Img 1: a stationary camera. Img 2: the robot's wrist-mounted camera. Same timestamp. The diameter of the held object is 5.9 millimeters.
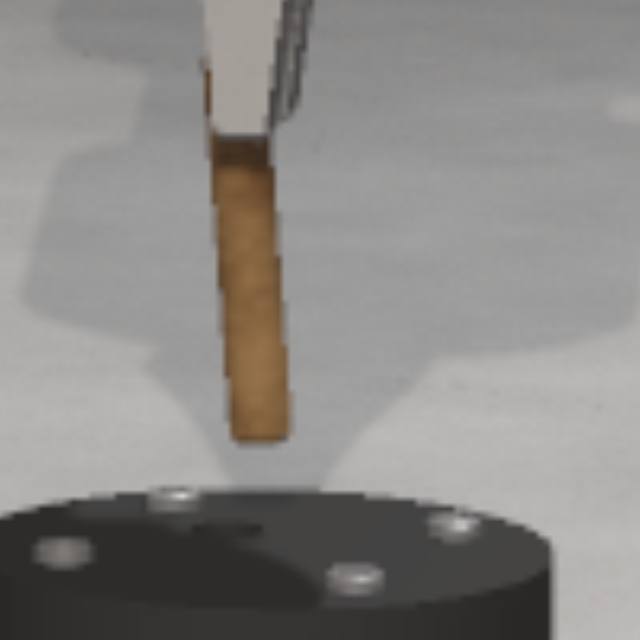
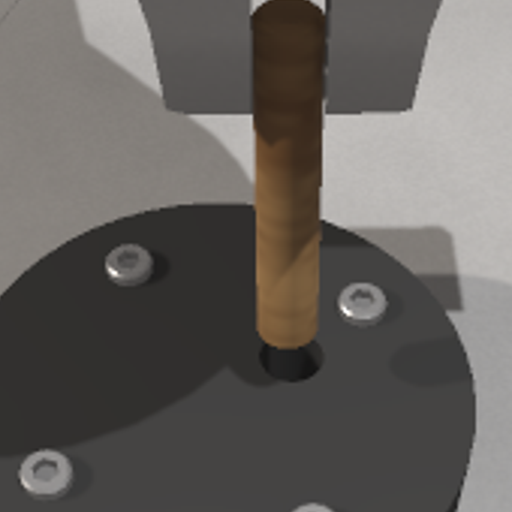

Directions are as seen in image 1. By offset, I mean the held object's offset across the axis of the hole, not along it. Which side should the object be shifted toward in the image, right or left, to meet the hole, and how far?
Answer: Left, 3 mm
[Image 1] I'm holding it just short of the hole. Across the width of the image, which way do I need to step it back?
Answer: To the left.
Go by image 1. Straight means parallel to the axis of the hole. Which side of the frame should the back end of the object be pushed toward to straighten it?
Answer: Right
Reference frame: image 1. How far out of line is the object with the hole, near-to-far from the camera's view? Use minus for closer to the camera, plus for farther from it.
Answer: -1 mm
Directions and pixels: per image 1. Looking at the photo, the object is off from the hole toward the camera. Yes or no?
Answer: Yes
